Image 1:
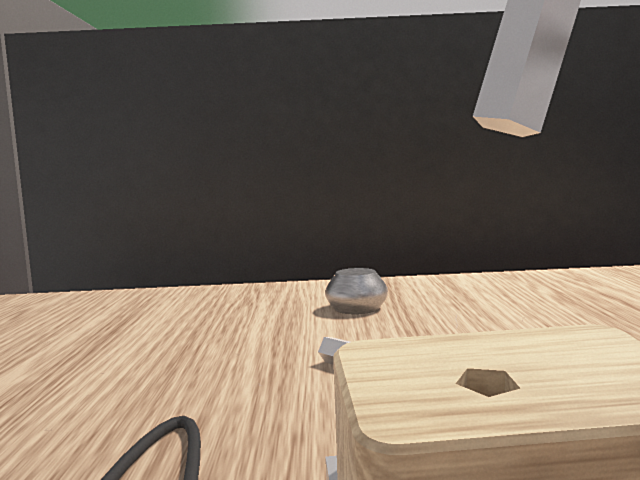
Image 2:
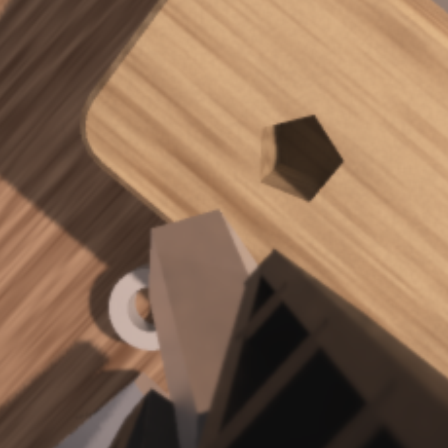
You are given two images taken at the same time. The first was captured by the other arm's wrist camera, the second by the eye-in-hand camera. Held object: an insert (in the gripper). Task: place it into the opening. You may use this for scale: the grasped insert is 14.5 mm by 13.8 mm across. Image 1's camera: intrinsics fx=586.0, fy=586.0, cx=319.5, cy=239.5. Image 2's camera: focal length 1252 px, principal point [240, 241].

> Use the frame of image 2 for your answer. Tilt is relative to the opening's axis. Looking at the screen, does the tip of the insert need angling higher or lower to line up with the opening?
Lower
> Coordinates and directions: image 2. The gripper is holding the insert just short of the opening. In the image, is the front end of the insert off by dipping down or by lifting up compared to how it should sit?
up
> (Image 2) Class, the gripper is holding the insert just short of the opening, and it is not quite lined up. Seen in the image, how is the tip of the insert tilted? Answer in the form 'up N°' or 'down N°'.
up 5°
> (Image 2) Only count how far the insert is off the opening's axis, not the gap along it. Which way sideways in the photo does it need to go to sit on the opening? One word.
right
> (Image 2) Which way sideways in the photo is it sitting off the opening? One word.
left
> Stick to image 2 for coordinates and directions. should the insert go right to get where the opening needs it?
yes
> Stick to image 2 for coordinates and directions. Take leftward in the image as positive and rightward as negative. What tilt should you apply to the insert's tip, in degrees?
-20°
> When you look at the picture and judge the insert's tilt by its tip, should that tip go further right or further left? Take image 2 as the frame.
The tip should go further right.
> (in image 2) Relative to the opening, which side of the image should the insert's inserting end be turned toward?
Right
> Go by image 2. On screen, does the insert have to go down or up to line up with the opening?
Up
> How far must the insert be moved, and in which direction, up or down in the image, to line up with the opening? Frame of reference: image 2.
3.6 mm up
